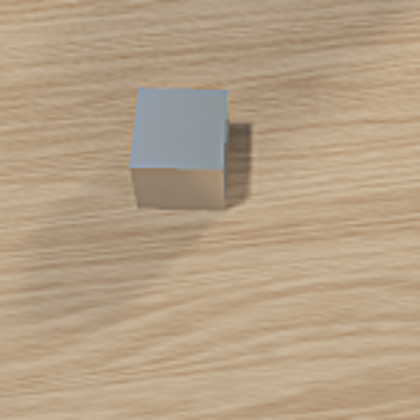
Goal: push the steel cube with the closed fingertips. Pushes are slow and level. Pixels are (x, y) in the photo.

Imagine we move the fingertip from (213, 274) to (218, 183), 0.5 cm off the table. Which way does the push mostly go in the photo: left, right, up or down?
up

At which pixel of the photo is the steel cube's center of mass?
(182, 149)

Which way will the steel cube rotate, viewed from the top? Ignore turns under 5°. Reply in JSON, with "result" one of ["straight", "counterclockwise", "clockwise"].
{"result": "counterclockwise"}
